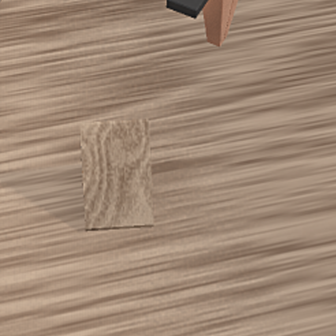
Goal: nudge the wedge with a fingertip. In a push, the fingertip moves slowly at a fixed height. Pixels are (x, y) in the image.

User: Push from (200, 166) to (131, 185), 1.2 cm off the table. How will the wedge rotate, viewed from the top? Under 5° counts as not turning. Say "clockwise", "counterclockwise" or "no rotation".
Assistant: clockwise
